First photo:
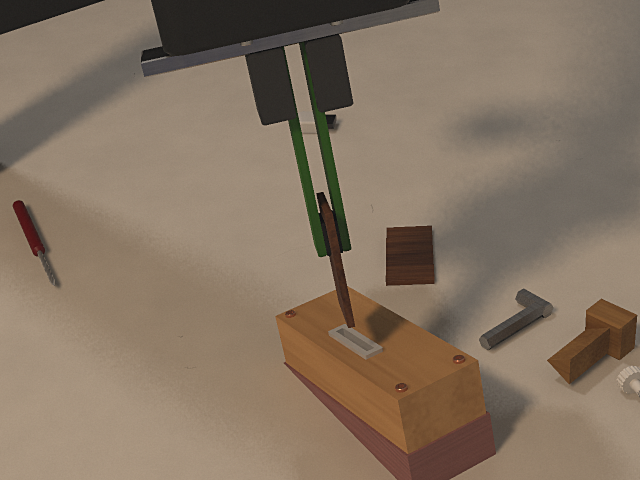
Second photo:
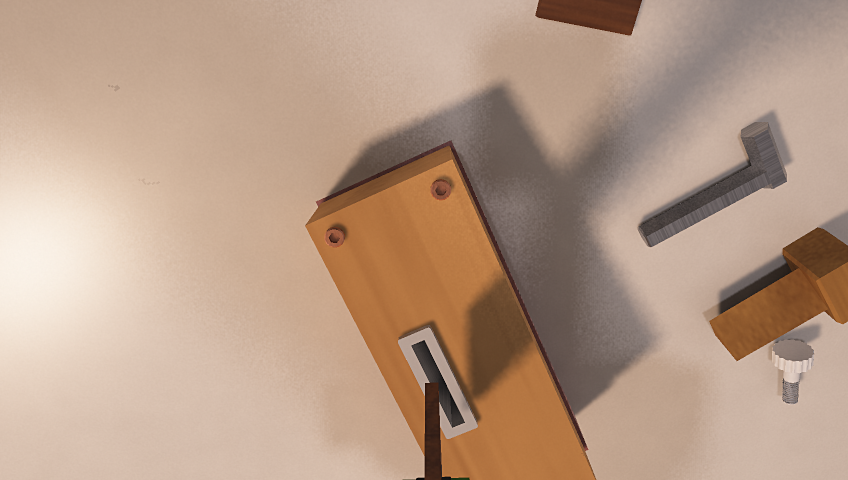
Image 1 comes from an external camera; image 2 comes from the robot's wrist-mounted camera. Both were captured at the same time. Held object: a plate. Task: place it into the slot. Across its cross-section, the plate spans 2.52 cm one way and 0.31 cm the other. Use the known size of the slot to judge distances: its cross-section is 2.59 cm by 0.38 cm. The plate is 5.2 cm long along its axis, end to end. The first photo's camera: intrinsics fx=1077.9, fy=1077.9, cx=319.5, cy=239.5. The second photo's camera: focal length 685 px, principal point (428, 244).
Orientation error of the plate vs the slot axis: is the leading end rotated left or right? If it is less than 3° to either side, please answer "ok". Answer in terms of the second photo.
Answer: ok
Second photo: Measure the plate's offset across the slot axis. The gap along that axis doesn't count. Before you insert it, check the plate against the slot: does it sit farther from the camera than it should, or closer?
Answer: Farther
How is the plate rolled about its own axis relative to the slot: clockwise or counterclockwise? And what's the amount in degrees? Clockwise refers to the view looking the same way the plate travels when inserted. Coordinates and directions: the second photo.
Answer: clockwise, 22°
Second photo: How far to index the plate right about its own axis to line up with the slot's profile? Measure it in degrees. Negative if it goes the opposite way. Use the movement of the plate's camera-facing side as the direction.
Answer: -22
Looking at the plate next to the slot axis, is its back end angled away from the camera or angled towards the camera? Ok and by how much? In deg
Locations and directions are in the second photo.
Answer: 0°
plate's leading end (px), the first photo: (346, 314)
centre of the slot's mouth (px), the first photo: (354, 339)
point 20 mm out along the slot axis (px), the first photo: (346, 298)
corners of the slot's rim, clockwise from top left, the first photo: (335, 331), (343, 327), (374, 347), (366, 351)
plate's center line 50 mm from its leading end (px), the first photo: (324, 206)
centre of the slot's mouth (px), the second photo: (438, 384)
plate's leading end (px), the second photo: (433, 429)
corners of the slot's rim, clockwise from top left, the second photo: (410, 345), (424, 339), (465, 422), (452, 427)
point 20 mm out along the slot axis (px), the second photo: (439, 425)
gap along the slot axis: 14.8 mm
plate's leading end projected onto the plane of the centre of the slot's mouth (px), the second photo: (433, 399)
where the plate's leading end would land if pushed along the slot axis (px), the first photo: (353, 344)
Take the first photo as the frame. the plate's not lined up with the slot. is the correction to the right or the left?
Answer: to the right
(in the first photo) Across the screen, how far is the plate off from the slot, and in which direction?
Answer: 1.2 mm to the left
